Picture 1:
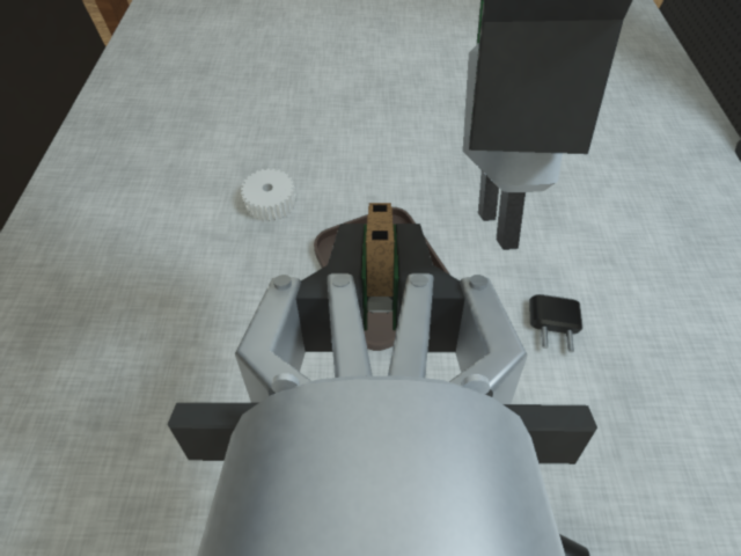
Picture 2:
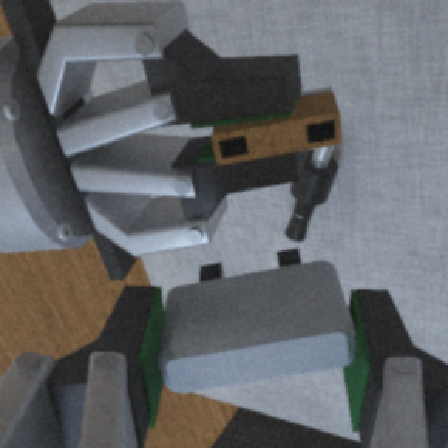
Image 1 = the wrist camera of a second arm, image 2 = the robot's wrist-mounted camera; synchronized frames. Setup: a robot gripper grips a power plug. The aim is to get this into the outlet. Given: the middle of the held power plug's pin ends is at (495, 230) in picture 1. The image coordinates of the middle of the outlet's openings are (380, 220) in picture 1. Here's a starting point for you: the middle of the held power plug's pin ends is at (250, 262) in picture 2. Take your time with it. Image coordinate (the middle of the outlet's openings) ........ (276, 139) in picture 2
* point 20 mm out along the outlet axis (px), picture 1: (380, 154)
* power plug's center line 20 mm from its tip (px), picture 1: (503, 156)
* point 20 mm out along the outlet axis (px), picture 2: (278, 171)
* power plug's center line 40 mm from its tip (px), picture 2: (256, 346)
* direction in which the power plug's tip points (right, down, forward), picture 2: [-0.03, -0.64, 0.77]
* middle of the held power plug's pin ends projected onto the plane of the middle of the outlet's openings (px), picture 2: (250, 258)
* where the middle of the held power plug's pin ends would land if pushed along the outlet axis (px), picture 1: (494, 237)
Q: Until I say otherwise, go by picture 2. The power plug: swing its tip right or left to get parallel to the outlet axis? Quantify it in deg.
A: right, 3 degrees
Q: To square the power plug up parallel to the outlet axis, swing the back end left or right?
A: left
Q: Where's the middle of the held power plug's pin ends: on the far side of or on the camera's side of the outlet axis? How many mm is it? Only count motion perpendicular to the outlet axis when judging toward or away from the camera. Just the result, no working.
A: far side, 33.5 mm
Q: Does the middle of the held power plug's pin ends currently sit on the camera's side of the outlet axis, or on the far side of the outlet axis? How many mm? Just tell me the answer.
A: far side, 33.5 mm
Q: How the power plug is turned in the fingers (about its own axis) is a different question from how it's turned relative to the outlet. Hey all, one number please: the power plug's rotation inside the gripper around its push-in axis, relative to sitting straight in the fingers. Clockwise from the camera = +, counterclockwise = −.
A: -11°
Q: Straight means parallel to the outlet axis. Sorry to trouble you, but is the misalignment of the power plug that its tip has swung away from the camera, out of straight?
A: Yes
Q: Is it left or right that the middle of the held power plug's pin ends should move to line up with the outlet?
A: right
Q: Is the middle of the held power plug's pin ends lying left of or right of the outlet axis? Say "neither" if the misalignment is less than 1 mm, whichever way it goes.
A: left
